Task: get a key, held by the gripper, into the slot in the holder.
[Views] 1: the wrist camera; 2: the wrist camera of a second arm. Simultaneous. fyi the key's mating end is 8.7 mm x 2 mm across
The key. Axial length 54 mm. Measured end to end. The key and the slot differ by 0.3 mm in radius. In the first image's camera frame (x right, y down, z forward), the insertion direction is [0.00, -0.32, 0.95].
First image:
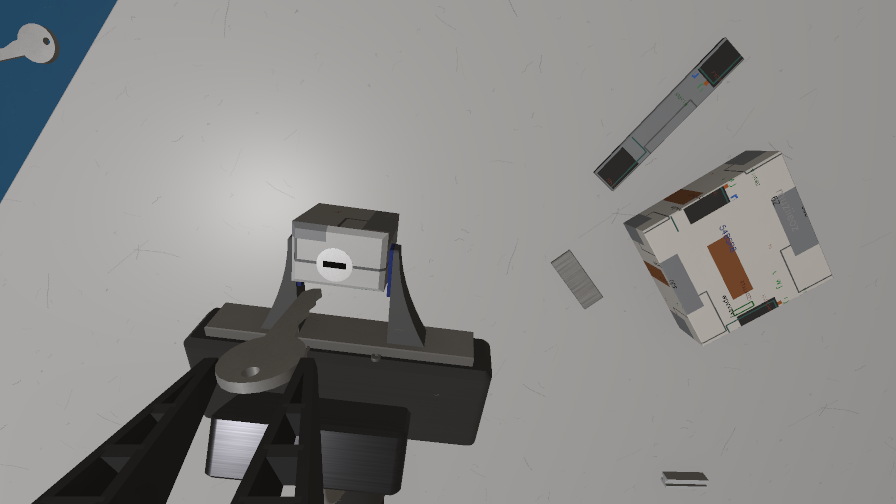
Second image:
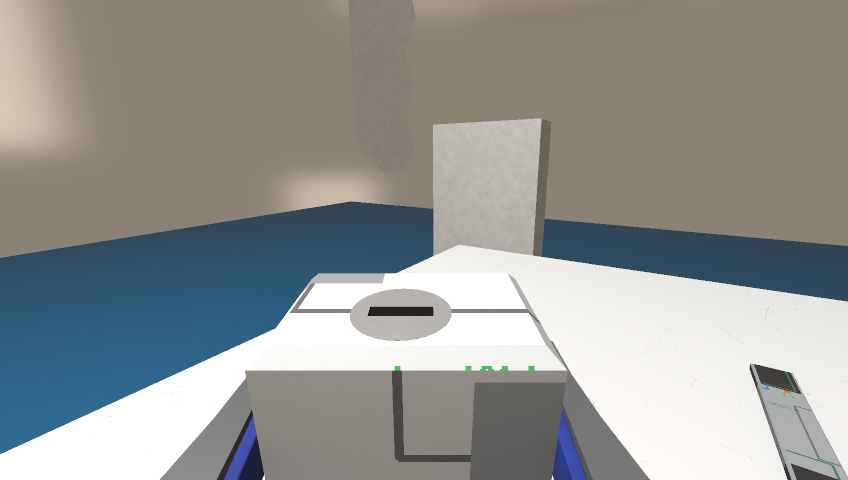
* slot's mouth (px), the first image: x=334, y=265
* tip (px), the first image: x=317, y=290
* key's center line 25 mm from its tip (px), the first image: x=290, y=326
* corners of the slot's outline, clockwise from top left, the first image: x=323, y=260, x=346, y=263, x=345, y=269, x=322, y=266
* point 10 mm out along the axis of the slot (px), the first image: x=327, y=274
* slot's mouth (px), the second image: x=401, y=311
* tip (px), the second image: x=394, y=171
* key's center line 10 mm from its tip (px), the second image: x=392, y=82
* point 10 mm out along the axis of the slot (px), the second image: x=399, y=246
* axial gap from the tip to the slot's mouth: 20.4 mm
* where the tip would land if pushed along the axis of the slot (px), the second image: x=398, y=318
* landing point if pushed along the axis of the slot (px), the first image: x=333, y=269
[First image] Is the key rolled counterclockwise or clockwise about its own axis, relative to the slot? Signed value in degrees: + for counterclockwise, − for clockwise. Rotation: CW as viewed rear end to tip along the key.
8
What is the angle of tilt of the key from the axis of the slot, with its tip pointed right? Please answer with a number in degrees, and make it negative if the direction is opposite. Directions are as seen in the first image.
0
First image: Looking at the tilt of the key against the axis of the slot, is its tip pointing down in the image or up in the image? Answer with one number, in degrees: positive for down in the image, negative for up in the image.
0
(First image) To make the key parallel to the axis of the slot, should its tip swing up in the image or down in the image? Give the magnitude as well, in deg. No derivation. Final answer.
0 degrees
